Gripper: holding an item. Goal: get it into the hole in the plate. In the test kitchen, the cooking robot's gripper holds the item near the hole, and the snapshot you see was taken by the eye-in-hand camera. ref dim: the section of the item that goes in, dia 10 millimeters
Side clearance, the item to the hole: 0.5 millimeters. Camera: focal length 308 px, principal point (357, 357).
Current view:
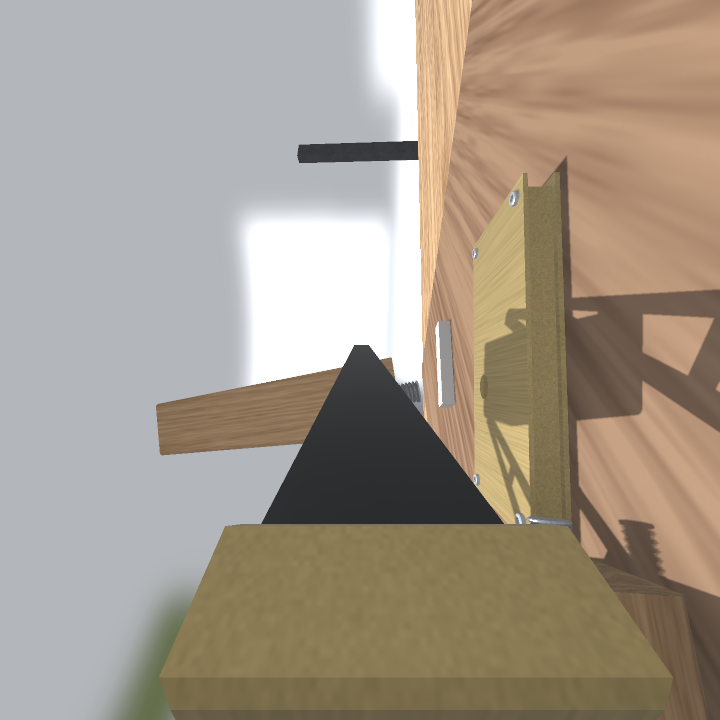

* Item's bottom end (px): (418, 391)
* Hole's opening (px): (483, 386)
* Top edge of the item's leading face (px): (417, 380)
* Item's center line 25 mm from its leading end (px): (362, 399)
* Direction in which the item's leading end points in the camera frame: [0.99, -0.15, -0.06]
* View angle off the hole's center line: 72°
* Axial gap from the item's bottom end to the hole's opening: 28.9 mm
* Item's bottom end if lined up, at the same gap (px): (418, 384)
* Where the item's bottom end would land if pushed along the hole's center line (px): (486, 393)
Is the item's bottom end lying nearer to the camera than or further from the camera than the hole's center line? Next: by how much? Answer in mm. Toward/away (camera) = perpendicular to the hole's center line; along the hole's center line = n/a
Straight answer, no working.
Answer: 3.4 mm nearer
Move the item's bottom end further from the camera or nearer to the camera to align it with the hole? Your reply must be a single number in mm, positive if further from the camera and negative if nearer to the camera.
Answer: 3.4
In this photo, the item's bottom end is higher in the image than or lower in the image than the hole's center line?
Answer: Lower
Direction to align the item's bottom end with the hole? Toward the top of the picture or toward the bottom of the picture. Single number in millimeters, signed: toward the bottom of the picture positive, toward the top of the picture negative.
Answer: -2.8
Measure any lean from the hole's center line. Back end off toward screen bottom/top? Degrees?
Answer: Toward screen bottom, 10°
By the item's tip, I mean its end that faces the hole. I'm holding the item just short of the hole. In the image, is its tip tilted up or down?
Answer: Up
